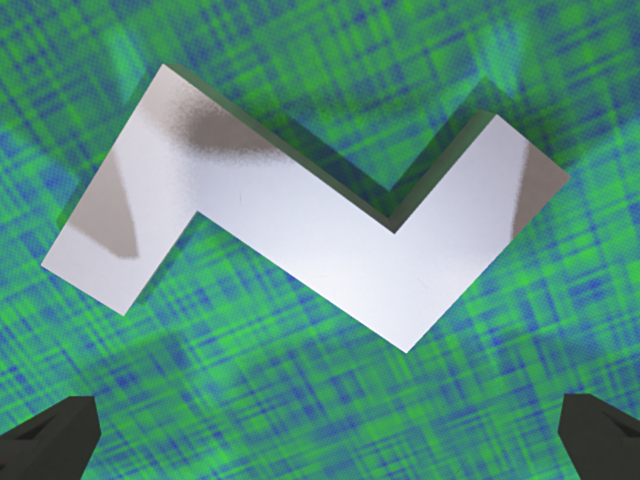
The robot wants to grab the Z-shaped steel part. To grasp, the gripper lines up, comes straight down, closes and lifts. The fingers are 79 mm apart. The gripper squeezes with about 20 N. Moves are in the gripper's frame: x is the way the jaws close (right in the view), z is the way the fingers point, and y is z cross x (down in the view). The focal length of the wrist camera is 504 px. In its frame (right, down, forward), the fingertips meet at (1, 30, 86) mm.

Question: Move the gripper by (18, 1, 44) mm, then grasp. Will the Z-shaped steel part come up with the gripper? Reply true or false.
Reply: false
